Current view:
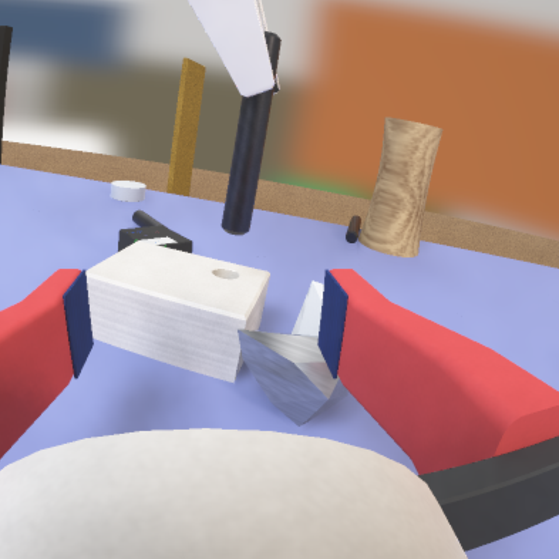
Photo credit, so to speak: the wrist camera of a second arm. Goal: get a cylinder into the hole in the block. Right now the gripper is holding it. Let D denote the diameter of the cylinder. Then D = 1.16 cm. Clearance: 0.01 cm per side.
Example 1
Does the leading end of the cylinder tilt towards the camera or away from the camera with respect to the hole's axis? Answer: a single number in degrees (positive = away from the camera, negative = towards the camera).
-1.1
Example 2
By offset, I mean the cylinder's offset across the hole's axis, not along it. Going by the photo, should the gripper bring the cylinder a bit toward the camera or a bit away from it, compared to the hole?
A bit away from the camera, 9.3 mm.
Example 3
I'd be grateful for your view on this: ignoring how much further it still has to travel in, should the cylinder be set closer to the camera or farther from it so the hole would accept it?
farther
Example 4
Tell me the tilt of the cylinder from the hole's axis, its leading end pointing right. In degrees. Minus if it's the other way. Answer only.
-1.0
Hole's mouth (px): [225, 273]
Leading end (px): [234, 232]
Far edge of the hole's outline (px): [226, 268]
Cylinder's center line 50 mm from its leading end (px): [255, 107]
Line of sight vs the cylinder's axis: 74.9 degrees
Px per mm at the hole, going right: 2.3
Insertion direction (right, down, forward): [-0.13, 0.96, 0.26]
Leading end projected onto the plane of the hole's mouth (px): [226, 281]
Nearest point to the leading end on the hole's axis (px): [233, 225]
